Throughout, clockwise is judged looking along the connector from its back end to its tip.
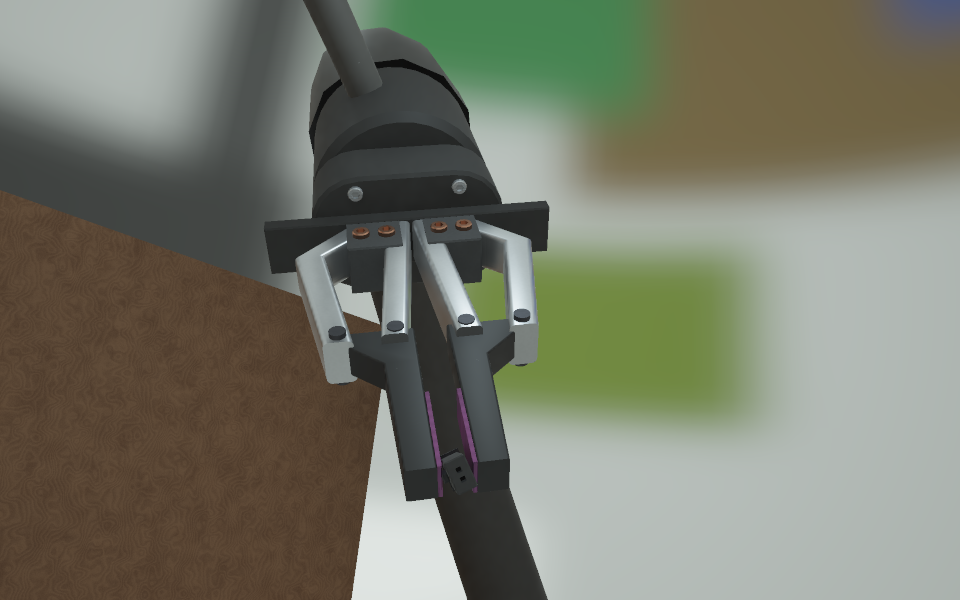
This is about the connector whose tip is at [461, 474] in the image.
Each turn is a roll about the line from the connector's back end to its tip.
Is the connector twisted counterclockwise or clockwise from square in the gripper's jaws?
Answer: clockwise
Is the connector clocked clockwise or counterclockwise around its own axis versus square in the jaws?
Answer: clockwise
